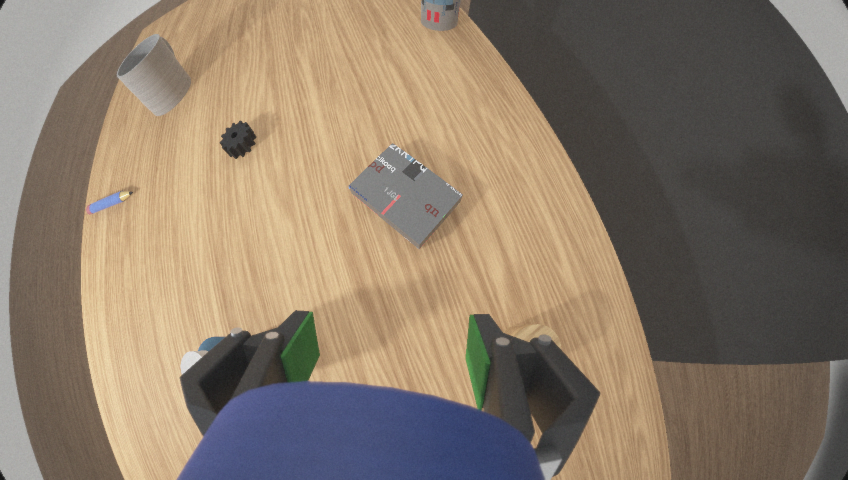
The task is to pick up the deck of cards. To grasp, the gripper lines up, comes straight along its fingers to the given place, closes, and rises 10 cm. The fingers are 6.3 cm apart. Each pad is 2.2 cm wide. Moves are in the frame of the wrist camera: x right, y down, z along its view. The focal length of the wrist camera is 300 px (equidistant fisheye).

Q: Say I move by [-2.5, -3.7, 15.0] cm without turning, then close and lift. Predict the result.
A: A finger hits the deck of cards on the way in.

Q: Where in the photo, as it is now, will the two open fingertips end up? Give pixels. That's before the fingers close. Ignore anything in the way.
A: [347, 243] and [416, 243]

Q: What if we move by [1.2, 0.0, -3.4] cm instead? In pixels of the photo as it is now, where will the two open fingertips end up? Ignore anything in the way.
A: [316, 367] and [518, 368]

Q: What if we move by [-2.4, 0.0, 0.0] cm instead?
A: [268, 329] and [409, 337]

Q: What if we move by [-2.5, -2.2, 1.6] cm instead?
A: [279, 275] and [409, 279]

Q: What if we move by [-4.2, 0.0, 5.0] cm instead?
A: [282, 304] and [382, 309]
